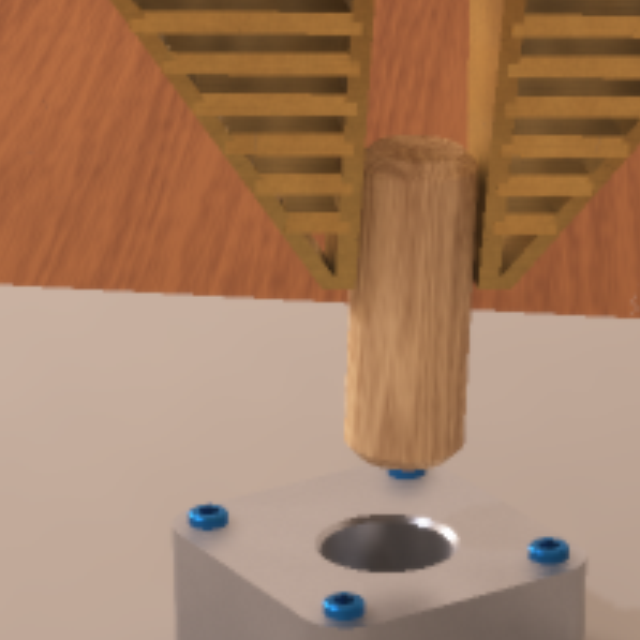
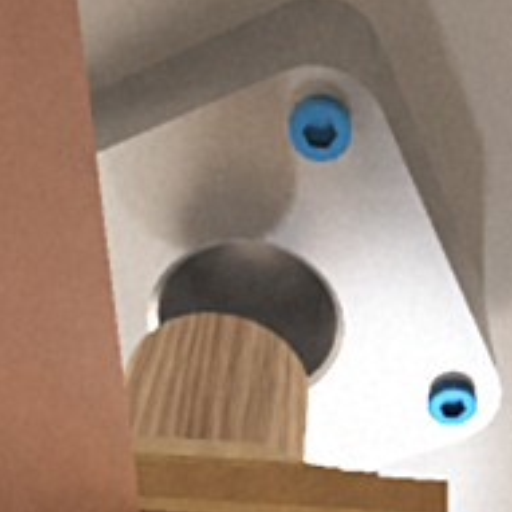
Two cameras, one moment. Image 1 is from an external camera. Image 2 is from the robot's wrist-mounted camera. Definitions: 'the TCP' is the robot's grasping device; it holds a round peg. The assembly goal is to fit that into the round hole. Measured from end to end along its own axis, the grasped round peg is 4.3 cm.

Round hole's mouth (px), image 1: [386, 543]
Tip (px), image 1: [403, 453]
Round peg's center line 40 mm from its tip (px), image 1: [416, 169]
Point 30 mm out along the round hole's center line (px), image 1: [386, 336]
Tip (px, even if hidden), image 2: [219, 380]
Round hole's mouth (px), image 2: [247, 327]
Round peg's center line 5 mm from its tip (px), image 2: [214, 413]
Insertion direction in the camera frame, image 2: [-0.04, -0.66, 0.75]
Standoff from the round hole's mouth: 12.5 mm
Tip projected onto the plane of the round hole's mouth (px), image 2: [231, 305]
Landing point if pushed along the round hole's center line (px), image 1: [403, 537]
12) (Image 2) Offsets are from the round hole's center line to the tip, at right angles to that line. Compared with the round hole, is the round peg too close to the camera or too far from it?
Too close
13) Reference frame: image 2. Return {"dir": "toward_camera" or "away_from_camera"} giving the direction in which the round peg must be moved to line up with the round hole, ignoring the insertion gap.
{"dir": "away_from_camera"}
